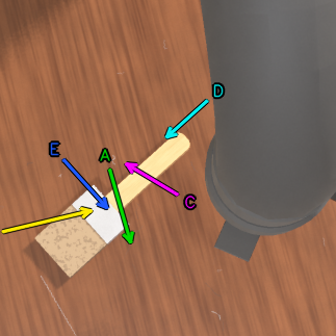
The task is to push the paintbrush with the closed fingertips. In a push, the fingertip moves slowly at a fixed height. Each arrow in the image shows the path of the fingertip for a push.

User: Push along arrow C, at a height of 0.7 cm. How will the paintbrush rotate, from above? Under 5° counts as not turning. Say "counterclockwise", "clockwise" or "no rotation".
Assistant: counterclockwise

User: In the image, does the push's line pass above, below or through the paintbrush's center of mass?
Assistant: Above it

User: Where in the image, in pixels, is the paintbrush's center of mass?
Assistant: [107, 209]

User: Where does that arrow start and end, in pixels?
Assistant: From [177, 194] to [127, 164]
